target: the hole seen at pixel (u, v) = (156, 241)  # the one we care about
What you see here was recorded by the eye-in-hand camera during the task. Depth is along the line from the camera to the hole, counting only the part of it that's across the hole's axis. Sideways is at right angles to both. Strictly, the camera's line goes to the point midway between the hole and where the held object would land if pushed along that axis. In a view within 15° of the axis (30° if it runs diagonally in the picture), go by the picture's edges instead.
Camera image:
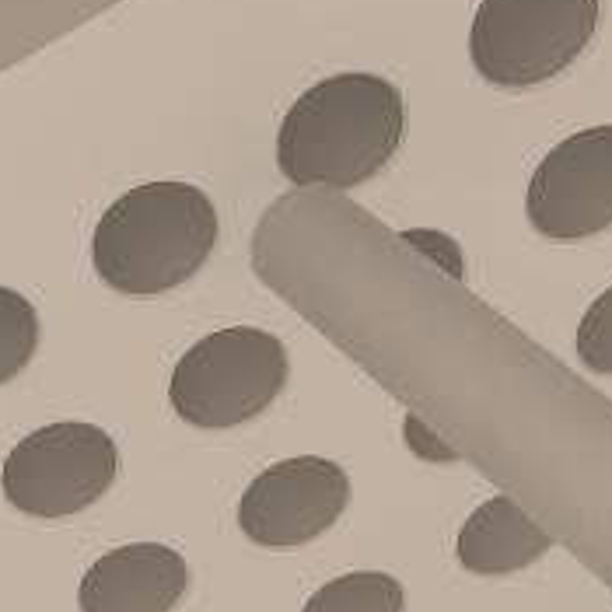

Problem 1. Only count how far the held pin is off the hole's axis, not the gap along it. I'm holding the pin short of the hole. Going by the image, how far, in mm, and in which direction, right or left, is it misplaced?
7.3 mm, right
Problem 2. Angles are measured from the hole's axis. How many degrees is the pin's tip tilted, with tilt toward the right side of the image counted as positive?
-11.0°
